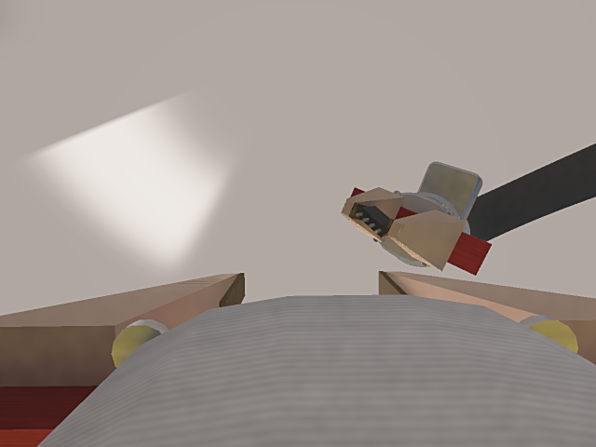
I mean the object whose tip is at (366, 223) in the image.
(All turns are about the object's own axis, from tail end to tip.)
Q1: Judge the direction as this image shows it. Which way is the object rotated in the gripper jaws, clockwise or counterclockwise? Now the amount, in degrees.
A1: clockwise, 18°
